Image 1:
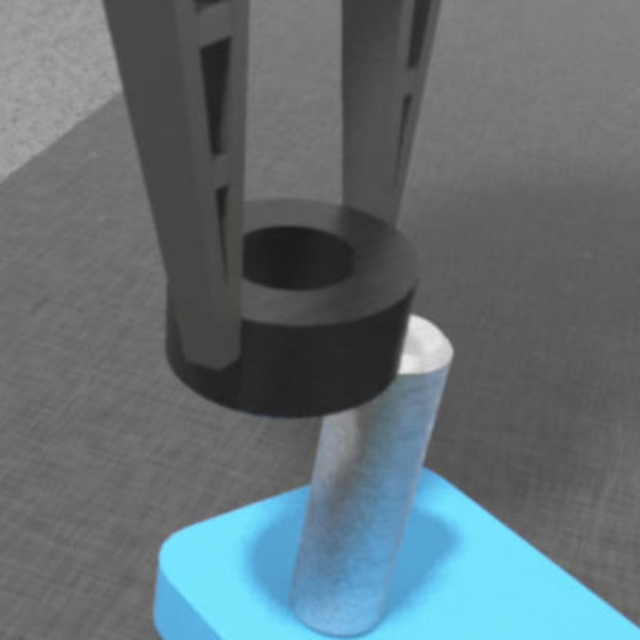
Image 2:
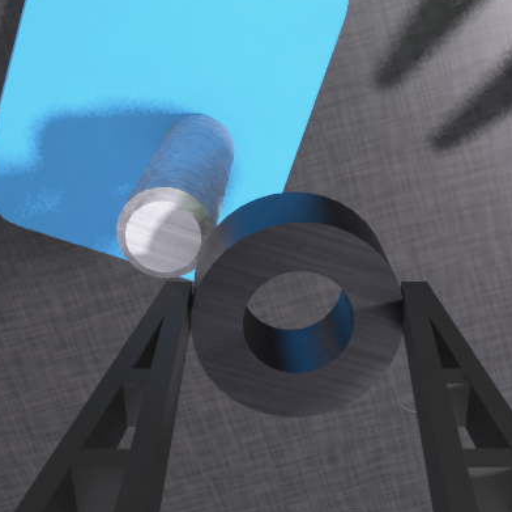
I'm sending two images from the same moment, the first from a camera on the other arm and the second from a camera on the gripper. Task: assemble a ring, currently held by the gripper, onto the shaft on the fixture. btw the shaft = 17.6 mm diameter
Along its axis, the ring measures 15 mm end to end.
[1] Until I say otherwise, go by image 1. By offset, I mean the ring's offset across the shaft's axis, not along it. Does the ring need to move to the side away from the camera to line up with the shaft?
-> Yes

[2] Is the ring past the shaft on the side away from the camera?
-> No

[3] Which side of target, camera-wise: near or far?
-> Near.

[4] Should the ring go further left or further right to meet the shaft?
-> right

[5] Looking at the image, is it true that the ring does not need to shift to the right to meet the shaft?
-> No

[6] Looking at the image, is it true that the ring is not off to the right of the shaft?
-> Yes

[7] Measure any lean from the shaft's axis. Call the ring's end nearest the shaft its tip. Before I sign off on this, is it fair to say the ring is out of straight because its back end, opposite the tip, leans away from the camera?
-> No

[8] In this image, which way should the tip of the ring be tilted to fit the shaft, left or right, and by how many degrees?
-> Left, 2 degrees

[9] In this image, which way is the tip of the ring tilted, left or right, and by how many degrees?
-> Right, 2 degrees

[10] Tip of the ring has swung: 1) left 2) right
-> 2
